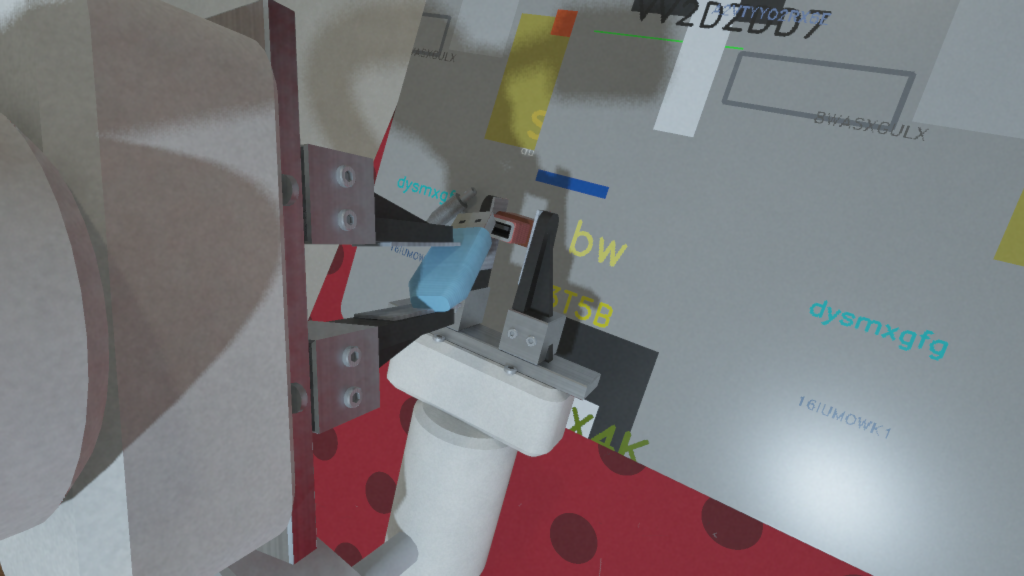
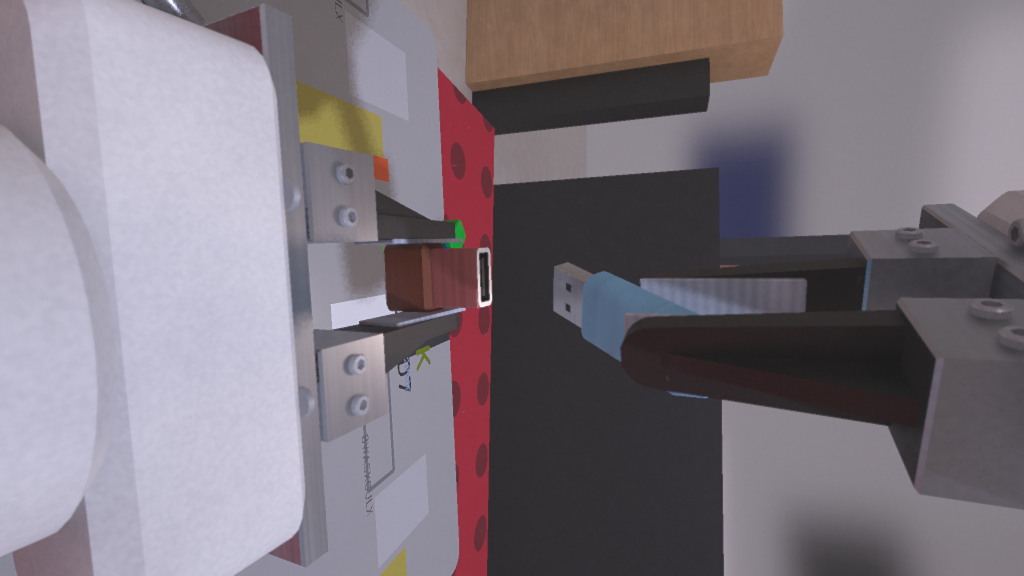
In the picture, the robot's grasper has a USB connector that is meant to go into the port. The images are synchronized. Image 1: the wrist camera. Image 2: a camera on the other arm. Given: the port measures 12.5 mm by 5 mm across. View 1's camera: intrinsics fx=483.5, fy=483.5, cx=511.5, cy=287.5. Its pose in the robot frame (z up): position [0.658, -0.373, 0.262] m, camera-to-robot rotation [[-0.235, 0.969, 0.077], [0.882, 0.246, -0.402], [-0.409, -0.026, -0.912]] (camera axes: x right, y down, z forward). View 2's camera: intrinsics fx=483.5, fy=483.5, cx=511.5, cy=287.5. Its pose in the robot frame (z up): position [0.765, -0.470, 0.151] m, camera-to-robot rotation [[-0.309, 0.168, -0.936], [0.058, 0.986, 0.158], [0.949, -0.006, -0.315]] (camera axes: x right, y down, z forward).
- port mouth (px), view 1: (495, 227)
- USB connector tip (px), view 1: (476, 218)
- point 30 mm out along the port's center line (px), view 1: (449, 224)
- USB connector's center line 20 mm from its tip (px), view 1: (457, 253)
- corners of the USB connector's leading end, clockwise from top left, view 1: (457, 213), (493, 210), (496, 223), (461, 225)
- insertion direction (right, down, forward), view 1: [0.44, -0.08, 0.90]
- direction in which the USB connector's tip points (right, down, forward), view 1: [0.22, -0.61, 0.76]
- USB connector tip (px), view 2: (560, 286)
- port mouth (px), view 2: (484, 277)
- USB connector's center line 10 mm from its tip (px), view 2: (588, 302)
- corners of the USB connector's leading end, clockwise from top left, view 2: (553, 266), (568, 261), (566, 305), (552, 311)
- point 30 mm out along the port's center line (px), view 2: (602, 277)
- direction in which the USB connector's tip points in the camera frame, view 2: [-0.56, -0.35, 0.75]
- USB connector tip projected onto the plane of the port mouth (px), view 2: (490, 286)
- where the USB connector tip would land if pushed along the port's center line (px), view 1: (503, 220)

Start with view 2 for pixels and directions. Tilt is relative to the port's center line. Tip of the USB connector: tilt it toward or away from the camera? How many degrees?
Toward, 29°

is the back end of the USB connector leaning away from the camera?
no

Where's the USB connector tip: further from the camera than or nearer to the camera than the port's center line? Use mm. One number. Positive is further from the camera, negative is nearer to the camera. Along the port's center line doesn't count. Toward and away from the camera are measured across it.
3.4

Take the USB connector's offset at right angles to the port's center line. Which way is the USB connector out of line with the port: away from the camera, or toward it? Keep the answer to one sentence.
It is out of line away from the camera.

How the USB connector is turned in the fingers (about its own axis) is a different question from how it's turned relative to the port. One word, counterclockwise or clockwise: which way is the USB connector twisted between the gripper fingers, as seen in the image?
counterclockwise

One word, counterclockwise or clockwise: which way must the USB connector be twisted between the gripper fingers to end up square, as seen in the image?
clockwise

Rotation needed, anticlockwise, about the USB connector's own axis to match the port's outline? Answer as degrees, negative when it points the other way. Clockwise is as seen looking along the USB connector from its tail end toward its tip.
-17

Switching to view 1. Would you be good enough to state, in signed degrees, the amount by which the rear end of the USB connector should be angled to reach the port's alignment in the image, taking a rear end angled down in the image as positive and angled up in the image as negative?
-32°

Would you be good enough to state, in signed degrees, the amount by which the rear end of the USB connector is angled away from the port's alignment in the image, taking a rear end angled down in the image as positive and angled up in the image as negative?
+32°
